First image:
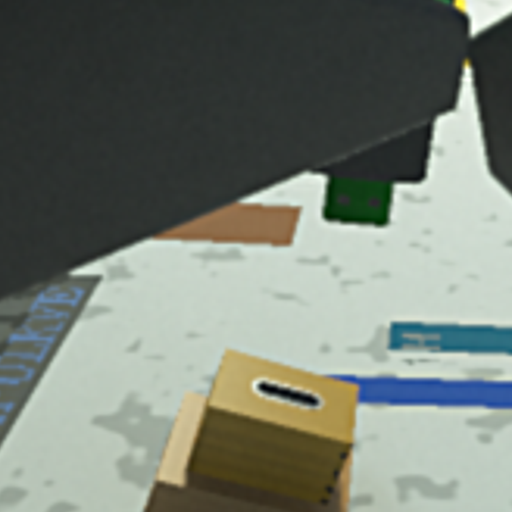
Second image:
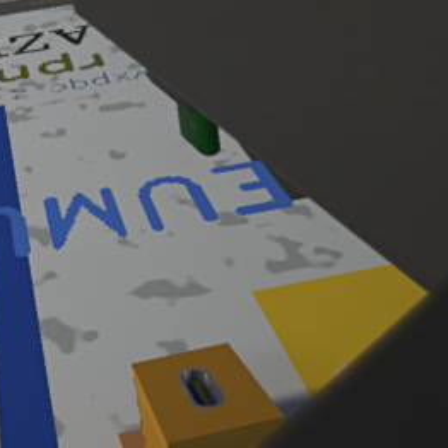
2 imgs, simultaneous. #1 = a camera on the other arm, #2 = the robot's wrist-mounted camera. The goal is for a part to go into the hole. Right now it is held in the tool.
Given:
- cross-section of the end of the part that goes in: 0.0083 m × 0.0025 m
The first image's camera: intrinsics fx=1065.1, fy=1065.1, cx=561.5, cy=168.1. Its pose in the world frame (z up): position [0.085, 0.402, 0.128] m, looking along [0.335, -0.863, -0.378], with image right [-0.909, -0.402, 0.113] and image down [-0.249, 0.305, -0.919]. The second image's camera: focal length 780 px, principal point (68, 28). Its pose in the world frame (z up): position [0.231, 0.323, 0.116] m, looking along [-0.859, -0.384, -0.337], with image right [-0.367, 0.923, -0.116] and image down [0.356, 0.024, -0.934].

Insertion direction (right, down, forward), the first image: [-0.40, 0.86, 0.31]
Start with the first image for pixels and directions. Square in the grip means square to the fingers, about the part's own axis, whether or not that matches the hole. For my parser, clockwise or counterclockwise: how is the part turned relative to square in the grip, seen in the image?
clockwise
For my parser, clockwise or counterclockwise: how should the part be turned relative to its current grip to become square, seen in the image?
counterclockwise
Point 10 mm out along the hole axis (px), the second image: (188, 307)
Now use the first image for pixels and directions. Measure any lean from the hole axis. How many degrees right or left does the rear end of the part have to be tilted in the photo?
12° right.
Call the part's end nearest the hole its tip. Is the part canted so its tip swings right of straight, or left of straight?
Right
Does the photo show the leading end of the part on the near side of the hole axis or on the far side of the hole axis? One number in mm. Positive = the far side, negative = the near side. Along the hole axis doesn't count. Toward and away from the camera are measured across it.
-4.4
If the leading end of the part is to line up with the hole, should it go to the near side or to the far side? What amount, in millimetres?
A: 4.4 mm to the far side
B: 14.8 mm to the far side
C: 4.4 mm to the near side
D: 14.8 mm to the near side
A
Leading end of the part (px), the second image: (200, 143)
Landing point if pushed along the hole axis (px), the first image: (278, 412)
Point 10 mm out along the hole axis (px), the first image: (312, 334)
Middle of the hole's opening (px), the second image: (200, 387)
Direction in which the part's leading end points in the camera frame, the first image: [-0.20, 0.92, 0.34]
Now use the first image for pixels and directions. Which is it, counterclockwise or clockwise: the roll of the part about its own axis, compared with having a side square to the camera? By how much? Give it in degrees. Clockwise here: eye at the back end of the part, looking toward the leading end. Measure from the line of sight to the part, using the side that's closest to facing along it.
6° counterclockwise
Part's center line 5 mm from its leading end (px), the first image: (360, 184)
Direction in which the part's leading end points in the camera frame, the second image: [0.15, 0.95, 0.25]
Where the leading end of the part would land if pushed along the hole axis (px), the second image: (237, 382)
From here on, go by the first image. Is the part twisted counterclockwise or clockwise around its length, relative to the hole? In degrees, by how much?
5° counterclockwise
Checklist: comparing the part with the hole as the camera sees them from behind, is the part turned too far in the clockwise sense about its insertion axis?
No
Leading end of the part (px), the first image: (355, 221)
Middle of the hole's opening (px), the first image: (288, 394)
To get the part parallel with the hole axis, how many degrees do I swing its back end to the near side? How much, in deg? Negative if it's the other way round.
0
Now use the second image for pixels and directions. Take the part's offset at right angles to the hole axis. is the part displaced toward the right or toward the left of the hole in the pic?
toward the right
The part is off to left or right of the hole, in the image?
Right
